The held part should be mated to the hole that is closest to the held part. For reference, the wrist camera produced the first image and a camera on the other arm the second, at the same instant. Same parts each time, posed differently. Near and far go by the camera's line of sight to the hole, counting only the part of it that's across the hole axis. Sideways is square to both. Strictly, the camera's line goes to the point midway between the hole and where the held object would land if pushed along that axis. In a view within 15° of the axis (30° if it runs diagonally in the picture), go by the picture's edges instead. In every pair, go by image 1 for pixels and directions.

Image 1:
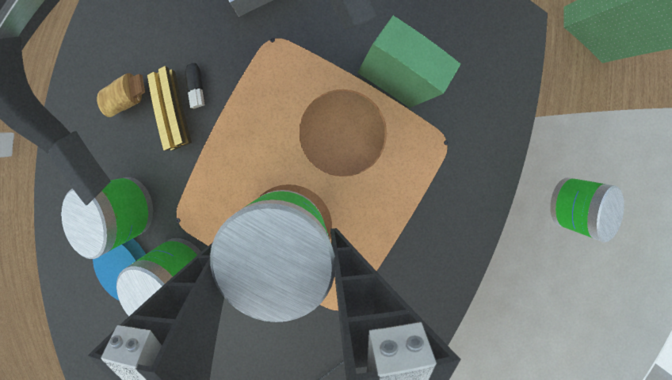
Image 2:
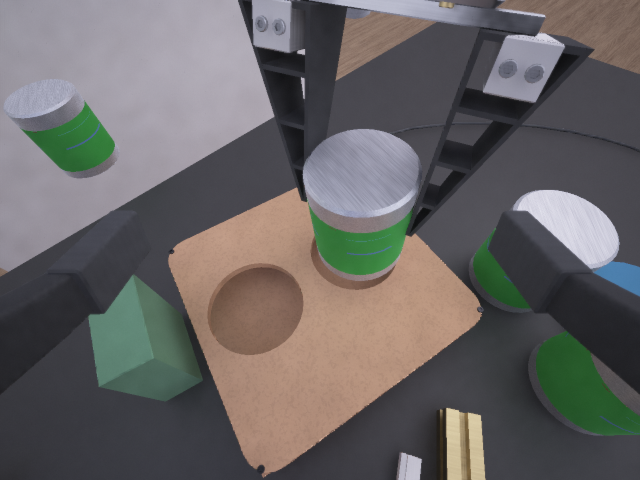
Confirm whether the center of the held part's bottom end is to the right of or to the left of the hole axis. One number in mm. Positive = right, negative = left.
-3.0
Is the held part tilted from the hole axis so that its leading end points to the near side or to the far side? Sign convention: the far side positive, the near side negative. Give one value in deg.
+4
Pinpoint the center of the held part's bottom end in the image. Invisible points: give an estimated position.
[283, 231]
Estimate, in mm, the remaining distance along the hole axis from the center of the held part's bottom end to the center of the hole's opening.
11.2 mm

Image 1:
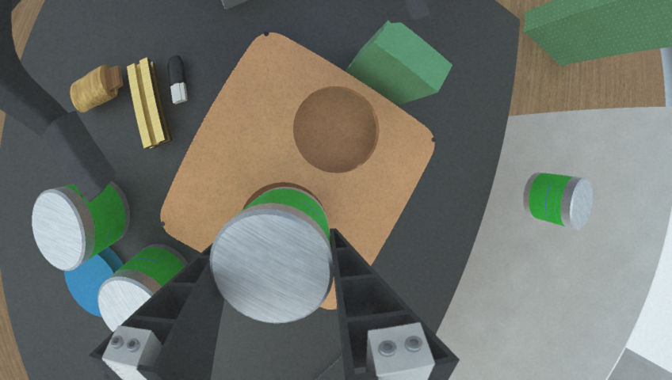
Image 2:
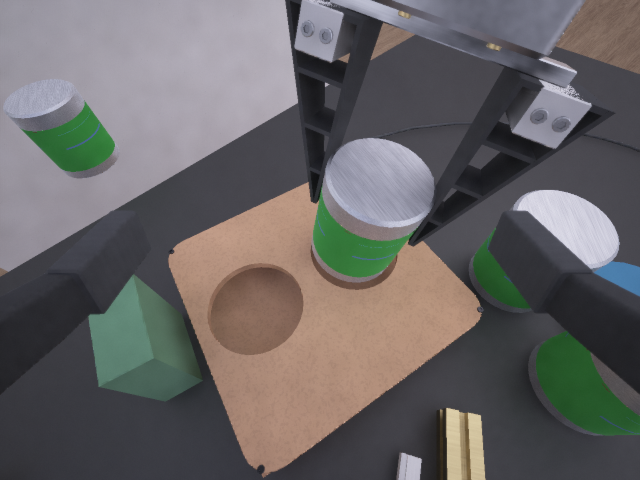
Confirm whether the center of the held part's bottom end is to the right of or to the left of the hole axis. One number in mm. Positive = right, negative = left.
+2.2
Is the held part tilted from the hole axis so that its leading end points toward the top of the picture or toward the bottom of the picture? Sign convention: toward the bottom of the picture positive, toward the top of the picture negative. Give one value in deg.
-1
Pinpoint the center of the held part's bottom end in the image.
[286, 227]
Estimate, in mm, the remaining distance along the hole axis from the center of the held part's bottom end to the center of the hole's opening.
4.6 mm

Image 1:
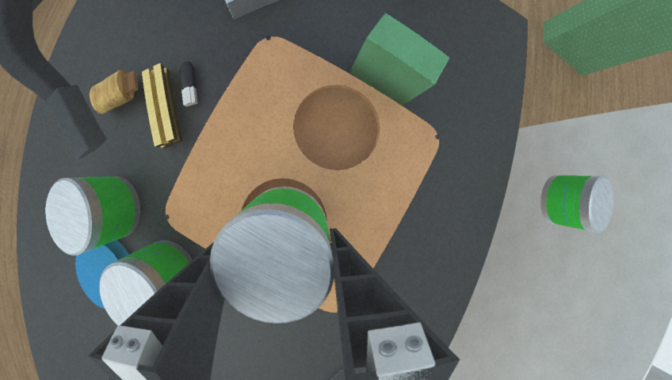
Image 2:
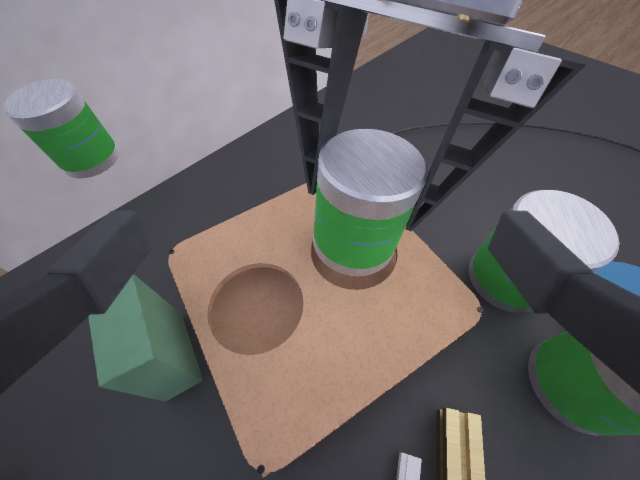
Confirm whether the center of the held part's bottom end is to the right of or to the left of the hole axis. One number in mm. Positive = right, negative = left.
+2.2
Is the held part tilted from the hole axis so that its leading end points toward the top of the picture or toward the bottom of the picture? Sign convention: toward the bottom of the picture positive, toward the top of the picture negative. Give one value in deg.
-5
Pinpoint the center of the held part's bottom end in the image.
[285, 227]
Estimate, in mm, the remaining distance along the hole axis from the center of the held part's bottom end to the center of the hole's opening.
4.8 mm

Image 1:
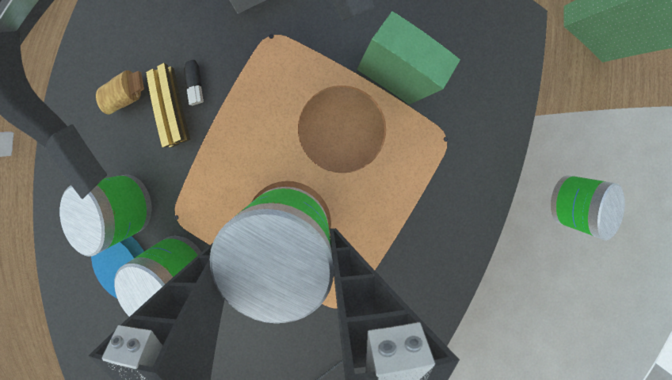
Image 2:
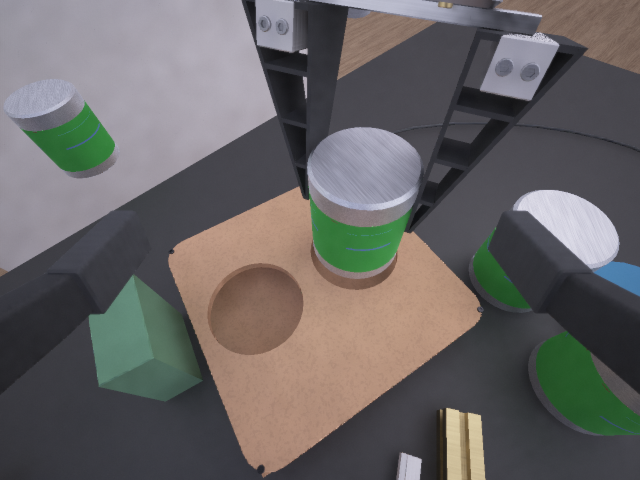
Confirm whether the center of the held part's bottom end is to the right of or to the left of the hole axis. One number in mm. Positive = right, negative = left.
0.0
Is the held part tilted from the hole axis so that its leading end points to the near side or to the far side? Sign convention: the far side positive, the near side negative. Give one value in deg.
0
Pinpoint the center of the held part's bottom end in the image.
[286, 227]
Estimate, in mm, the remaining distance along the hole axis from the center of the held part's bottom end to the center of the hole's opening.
10.0 mm

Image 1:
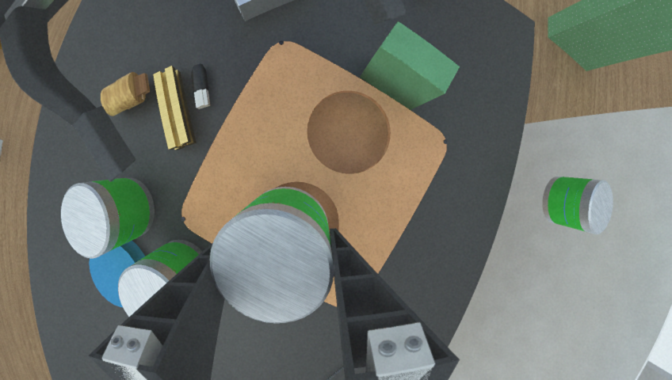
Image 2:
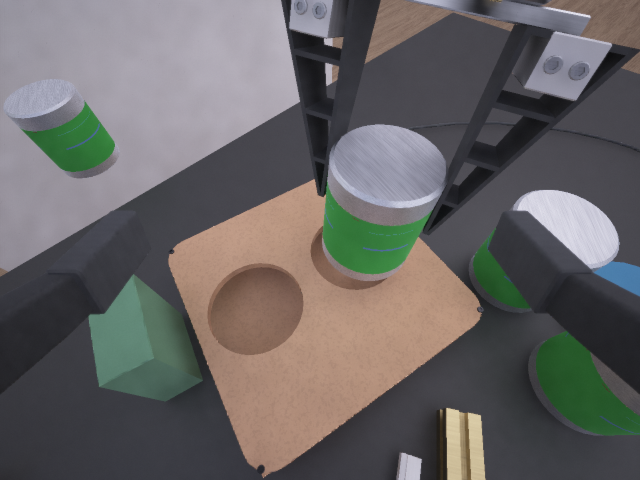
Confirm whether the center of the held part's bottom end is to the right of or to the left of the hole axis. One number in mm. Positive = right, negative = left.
-7.2
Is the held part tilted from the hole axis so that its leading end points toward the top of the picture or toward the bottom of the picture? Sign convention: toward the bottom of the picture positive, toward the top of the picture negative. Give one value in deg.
-3
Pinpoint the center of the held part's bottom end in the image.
[286, 227]
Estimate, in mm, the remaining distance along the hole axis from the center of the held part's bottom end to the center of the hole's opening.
13.9 mm
